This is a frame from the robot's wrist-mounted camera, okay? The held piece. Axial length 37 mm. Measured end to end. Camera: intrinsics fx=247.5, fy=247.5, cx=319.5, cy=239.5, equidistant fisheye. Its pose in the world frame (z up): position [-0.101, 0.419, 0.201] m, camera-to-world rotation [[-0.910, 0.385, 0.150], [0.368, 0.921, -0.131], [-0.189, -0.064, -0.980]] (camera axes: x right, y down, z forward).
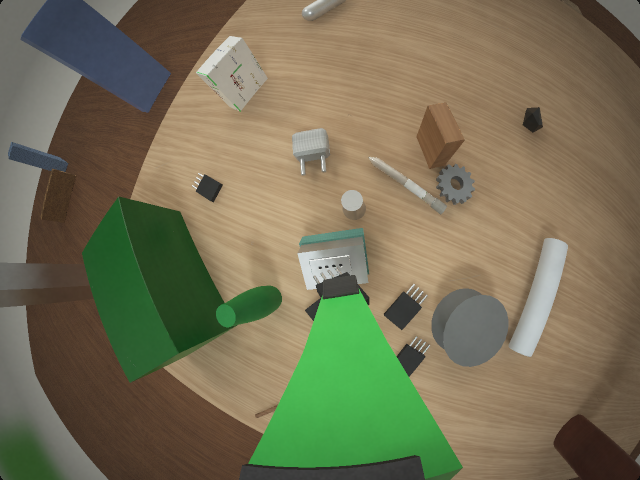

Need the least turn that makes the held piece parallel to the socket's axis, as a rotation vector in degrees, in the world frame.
[17, 21, -12]

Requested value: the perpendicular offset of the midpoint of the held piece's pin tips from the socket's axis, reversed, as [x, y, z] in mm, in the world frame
[1.1, 6.3, -3.2]

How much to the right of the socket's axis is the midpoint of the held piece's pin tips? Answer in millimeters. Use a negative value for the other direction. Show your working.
Tip at (325, 272), socket at (330, 266)
Gap along the axis ≈ 20.2 mm
Pushed straight in, it lands at (327, 258)
Its miss has a component of 4.0 px to the left
Scale that way ≈ 1.38 px/mm
Offset = 4.0 / 1.38 = 2.9 mm
Answer: -2.9

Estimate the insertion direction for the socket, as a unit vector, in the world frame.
[-0.11, -0.43, -0.90]

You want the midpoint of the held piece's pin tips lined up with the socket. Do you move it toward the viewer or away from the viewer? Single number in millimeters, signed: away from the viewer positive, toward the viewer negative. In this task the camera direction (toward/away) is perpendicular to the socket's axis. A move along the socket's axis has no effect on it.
6.6

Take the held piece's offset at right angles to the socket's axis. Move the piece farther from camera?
Yes

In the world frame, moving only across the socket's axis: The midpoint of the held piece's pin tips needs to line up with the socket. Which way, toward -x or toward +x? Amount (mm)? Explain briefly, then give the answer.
Move to the right ≈ 2.9 mm, along [-0.84, 0.52, -0.15]
Move away from the viewer ≈ 6.6 mm, along [0.53, 0.74, -0.42]
x: 2.9 × -0.84 + 6.6 × 0.53 = 1.1 mm
Answer: +x, 1.1 mm

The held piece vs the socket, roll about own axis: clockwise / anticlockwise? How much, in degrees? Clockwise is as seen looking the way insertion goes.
0°

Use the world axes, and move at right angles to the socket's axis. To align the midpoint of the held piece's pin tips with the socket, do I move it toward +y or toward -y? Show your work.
Move to the right ≈ 2.9 mm, along [-0.84, 0.52, -0.15]
Move away from the viewer ≈ 6.6 mm, along [0.53, 0.74, -0.42]
y: 2.9 × 0.52 + 6.6 × 0.74 = 6.4 mm
Answer: +y
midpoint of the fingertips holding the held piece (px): (342, 296)
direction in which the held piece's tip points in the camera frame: [-0.38, -0.44, 0.81]
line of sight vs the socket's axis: 29°
